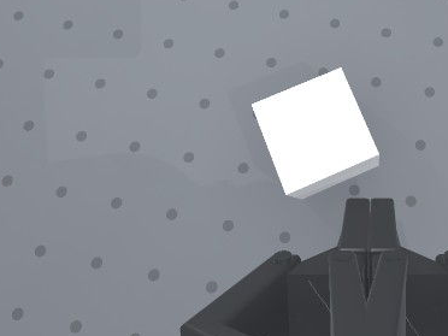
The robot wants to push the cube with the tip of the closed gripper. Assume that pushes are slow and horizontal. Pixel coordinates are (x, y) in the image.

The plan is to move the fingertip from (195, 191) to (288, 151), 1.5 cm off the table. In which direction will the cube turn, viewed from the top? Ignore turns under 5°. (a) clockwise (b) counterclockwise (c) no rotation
c
